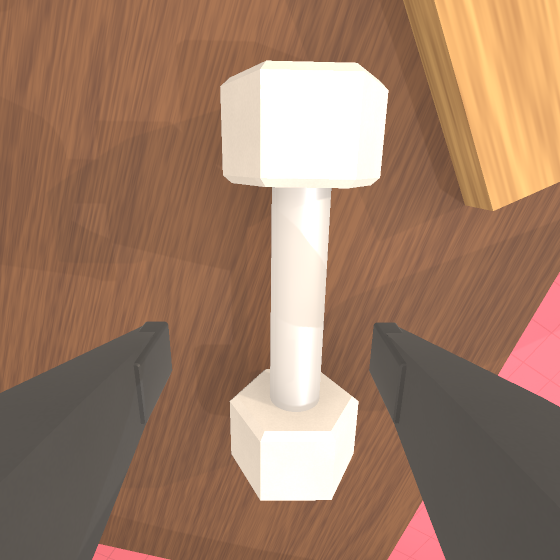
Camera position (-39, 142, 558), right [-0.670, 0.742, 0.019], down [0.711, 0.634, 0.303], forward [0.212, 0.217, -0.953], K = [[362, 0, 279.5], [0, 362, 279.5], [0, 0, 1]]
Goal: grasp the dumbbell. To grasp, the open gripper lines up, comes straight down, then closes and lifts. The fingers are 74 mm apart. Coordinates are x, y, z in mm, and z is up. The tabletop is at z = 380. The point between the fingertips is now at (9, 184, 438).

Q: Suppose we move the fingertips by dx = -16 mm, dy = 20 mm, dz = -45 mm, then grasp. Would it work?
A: Yes.

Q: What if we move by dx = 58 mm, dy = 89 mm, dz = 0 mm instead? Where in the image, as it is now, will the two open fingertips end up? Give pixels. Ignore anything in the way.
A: (250, 549) and (412, 548)

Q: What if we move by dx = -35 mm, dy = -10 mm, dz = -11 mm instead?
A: (213, 254) and (411, 255)
